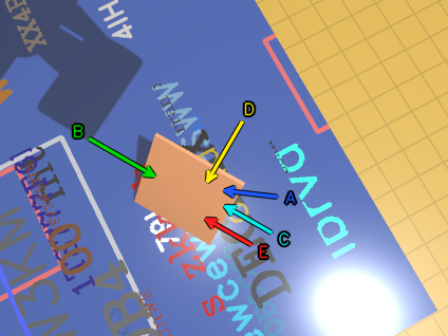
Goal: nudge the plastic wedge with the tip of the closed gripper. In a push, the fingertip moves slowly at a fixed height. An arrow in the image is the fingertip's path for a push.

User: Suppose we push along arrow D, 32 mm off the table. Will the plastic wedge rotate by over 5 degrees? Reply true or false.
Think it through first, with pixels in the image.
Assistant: The push goes from (241, 122) to (207, 180).
In the image, it goes mostly down.
The center of mass is at (190, 186). Projected to the push's height, it's at (188, 182).
The push's line passes right of the center of mass.
Pushing down, right of the center of mass, turns it clockwise.
Answer: true
